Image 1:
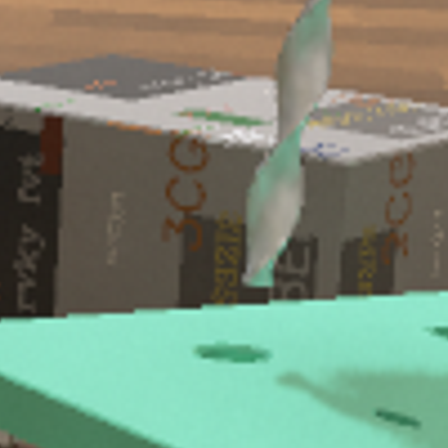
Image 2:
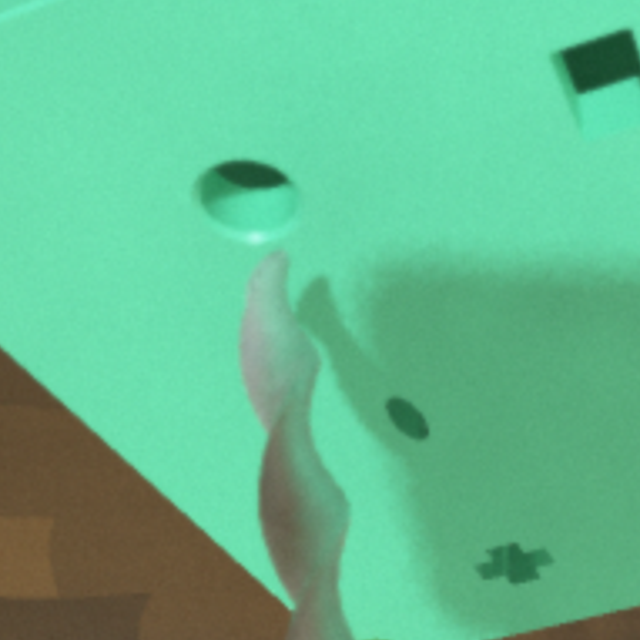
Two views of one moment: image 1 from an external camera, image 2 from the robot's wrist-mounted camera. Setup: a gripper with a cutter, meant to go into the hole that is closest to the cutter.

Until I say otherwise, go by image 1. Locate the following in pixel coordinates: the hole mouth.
(232, 352)
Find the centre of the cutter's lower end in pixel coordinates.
(255, 284)
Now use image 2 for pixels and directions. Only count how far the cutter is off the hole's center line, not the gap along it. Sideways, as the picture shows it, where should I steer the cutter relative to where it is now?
Further left
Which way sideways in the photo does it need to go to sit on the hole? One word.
left
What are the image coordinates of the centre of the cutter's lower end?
(267, 277)
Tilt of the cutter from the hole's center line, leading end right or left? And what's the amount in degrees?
left, 9°
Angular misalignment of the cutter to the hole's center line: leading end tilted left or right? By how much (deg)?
left, 9°
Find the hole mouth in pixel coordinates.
(248, 202)
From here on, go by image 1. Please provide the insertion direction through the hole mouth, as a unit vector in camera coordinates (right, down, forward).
[-0.05, 0.96, 0.26]
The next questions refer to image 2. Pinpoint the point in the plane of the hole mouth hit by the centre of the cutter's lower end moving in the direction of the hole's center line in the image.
(273, 211)
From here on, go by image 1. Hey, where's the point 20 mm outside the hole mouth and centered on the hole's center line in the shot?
(243, 185)
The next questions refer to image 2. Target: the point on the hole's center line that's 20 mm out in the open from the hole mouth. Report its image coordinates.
(229, 373)
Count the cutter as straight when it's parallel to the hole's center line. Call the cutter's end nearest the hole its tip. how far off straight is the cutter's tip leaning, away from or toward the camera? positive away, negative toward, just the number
+8°
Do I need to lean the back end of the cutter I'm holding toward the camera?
No.
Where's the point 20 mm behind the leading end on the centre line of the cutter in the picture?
(293, 443)
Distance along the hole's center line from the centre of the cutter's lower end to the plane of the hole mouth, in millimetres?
8 mm
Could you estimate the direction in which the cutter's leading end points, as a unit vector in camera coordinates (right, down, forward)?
[-0.27, -0.69, 0.67]
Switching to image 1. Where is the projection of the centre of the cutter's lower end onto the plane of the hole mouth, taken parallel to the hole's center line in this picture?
(251, 355)
